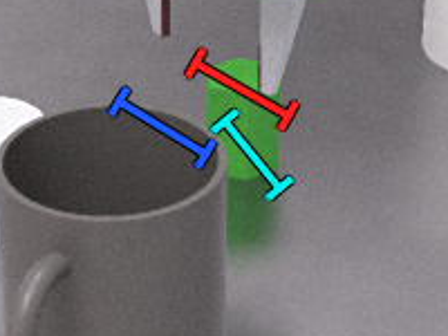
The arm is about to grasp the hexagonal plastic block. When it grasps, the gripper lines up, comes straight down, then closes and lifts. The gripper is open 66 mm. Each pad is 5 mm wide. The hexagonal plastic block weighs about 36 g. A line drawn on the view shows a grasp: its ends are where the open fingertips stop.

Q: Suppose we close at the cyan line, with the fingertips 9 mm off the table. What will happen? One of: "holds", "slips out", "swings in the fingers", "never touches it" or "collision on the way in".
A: holds
